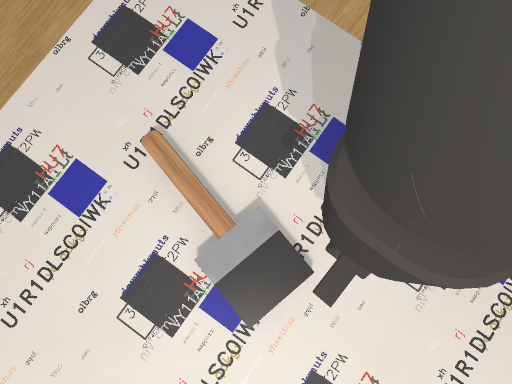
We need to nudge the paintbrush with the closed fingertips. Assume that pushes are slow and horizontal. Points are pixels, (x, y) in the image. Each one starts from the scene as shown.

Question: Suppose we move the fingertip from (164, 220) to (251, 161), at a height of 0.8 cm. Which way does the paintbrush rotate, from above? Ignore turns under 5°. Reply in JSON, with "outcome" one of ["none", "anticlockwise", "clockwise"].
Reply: {"outcome": "clockwise"}

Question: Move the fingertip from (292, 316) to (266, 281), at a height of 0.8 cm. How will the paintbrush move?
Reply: It slides along with almost no turn.

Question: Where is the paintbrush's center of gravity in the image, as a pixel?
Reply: (231, 237)

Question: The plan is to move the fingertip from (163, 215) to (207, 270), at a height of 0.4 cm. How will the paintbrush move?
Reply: It slides, and turns counterclockwise by about 15° (seen from above).

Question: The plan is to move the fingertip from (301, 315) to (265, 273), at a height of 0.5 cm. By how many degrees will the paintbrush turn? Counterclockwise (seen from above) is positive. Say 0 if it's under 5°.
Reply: 0
